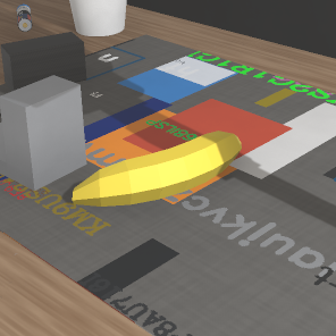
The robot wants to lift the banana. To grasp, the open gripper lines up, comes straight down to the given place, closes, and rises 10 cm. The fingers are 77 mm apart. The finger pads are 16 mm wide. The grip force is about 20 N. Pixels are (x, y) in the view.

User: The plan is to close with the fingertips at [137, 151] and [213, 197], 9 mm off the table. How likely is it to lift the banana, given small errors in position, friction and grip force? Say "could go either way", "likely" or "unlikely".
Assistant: could go either way
